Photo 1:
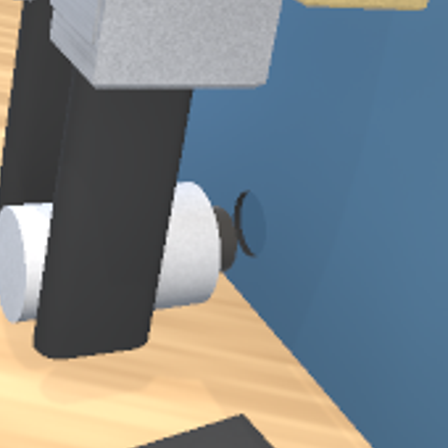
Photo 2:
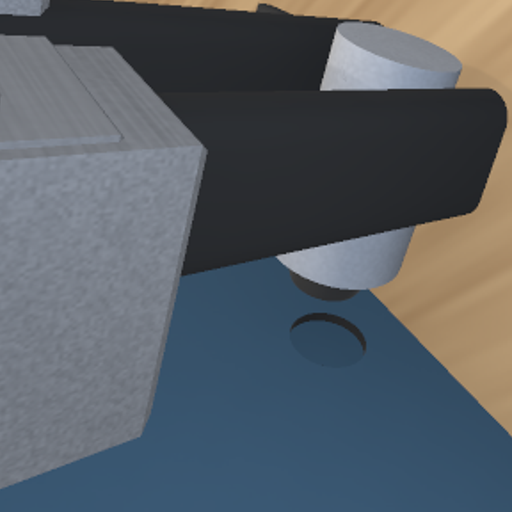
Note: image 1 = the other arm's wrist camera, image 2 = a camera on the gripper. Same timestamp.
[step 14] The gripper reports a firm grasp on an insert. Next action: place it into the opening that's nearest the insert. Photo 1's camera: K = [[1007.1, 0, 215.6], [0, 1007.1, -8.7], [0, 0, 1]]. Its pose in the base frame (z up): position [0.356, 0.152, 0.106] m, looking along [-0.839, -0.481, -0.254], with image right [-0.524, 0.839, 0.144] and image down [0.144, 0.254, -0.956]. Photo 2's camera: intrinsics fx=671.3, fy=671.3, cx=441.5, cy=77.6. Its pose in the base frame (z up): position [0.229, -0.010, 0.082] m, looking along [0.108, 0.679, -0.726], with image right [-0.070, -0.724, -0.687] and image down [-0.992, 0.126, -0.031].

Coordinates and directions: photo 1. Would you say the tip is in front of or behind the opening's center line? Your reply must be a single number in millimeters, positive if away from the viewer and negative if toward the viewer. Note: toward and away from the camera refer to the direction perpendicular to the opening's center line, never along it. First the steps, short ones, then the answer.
Photo 1: tip at [222, 238], opening at [249, 224]
Photo 2: tip at [325, 278], opening at [328, 338]
Let g be the gap along the axis, d the offset away from photo 1's camera, and s the offset downward in photo 1
s ≈ 2.0 mm
In photo 1 it looks 5.2 mm out along the axis: 0.87 g + 0.49 d = 5.2
In photo 2 it looks -3.4 mm across the axis (right is positive): 0.98 d + 0.2 s = -3.4
Solving: g = 8.2 mm, d = -3.9 mm
Answer: -3.9
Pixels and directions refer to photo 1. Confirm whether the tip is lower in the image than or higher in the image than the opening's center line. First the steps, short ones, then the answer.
Tip at [222, 238], opening at [249, 224]
Gap along the axis ≈ 8.2 mm
Pushed straight in, it lands at [261, 233]
Its miss has a component of 11.2 px toward the bottom of the picture
Scale that way ≈ 5.56 px/mm
Offset = 11.2 / 5.56 = 2.0 mm
Answer: Lower
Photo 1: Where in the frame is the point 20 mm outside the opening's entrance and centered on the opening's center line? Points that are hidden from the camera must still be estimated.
[151, 235]
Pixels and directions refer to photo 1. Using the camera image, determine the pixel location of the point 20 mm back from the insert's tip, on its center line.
[118, 251]
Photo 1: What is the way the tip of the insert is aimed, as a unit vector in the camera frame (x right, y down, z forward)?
[0.88, 0.01, 0.47]
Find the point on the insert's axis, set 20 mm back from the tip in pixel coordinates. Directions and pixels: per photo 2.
[362, 164]
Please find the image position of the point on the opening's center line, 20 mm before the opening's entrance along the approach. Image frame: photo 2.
[365, 227]
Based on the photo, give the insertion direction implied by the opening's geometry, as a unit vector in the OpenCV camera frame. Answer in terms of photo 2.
[-0.31, 0.91, 0.26]
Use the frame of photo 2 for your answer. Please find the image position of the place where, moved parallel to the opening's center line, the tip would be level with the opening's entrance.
[311, 321]
